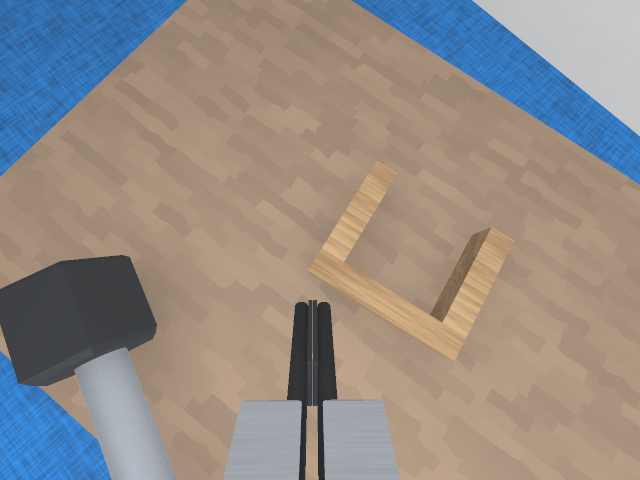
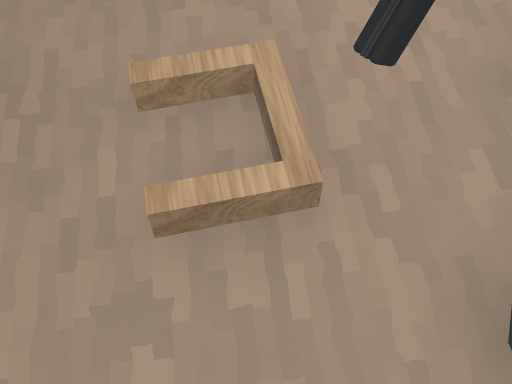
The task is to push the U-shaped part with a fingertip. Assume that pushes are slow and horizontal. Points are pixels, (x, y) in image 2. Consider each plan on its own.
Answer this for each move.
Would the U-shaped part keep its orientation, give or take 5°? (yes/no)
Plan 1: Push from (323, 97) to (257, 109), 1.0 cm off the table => no
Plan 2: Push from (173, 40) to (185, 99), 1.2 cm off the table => no
